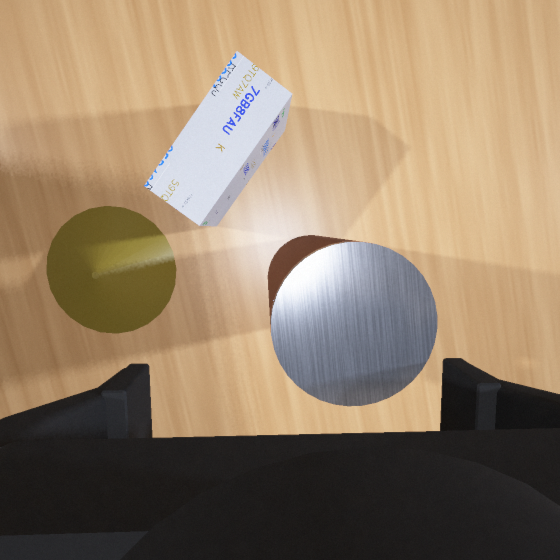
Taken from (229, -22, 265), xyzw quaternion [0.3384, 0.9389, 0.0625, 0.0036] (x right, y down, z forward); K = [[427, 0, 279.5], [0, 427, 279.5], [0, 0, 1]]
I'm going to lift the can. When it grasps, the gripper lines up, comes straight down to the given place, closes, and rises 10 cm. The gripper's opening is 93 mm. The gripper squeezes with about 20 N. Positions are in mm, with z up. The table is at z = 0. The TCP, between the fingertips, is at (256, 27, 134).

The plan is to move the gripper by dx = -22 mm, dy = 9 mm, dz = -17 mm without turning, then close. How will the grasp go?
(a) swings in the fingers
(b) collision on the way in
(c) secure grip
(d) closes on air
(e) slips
c

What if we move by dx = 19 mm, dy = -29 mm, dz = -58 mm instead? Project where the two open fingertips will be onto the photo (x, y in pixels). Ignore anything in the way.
(109, 331) and (317, 327)

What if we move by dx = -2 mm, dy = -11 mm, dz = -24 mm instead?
(154, 351) and (402, 347)

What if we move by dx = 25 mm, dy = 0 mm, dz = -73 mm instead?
(151, 375) and (340, 371)

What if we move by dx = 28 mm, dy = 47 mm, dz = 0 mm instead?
(183, 559) and (458, 550)

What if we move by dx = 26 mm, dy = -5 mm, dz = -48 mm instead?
(128, 386) and (342, 382)

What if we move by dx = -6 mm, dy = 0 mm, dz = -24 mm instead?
(180, 367) and (427, 363)

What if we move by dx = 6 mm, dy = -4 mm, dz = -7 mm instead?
(135, 397) and (410, 391)
